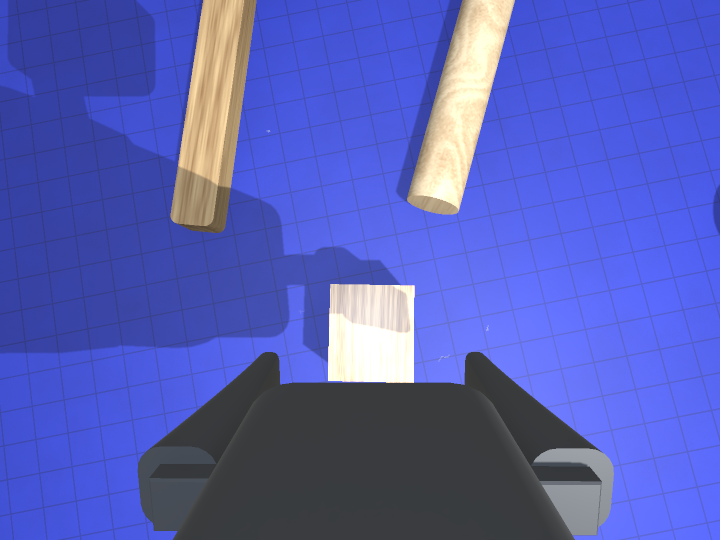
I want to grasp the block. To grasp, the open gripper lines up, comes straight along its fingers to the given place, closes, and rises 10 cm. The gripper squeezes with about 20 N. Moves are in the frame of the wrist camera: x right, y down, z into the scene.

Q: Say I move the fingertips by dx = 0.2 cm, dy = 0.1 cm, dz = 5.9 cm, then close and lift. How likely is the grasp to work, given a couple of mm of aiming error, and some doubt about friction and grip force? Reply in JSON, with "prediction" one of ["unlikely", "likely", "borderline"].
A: {"prediction": "unlikely"}
